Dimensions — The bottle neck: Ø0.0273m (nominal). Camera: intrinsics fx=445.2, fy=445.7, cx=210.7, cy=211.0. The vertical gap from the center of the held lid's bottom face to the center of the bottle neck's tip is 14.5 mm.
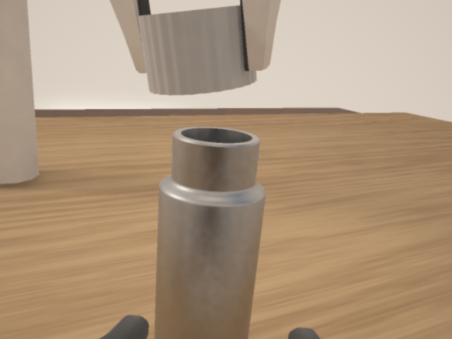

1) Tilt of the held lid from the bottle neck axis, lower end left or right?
right
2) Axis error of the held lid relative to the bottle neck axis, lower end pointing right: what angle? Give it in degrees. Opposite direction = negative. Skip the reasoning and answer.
10
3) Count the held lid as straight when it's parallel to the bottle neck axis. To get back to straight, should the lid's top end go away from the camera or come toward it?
Away
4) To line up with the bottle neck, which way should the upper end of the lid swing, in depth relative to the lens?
Away from the lens
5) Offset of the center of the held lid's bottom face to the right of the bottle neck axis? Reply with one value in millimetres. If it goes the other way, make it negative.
-5.3
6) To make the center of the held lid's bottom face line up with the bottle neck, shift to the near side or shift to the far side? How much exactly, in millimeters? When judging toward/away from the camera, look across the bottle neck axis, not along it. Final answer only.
near side, 3.1 mm
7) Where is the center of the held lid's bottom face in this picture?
(202, 84)
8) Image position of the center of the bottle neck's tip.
(216, 135)
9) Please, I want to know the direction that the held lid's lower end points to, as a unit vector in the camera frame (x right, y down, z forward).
[0.10, 0.91, 0.41]
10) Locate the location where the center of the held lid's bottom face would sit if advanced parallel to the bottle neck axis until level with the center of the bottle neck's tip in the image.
(199, 131)
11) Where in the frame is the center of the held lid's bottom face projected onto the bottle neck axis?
(220, 87)
